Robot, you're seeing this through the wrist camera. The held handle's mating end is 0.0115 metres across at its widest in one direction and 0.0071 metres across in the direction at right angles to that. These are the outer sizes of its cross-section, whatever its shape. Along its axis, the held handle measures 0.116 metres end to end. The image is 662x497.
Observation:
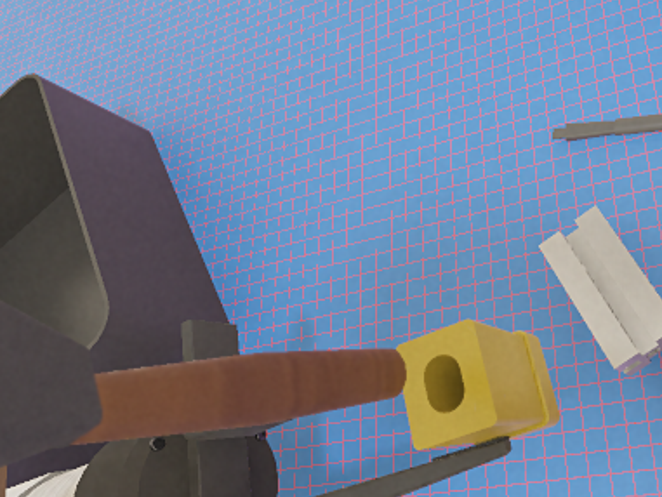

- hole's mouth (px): (443, 383)
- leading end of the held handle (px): (398, 372)
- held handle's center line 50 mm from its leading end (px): (234, 391)
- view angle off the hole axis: 29 degrees
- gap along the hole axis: 17.5 mm
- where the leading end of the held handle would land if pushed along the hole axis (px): (435, 375)
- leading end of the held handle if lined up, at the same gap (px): (407, 380)

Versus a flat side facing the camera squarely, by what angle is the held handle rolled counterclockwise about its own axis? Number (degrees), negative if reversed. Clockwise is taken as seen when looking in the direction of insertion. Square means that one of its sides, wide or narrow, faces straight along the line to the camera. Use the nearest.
1

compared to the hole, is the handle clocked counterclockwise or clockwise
clockwise

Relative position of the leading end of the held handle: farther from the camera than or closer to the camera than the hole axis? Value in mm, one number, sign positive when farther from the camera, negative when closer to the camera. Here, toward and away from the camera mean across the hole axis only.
2.8

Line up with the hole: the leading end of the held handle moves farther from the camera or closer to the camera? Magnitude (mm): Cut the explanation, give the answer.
closer, 2.8 mm

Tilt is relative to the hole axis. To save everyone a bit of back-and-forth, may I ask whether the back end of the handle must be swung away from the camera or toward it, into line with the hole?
Away
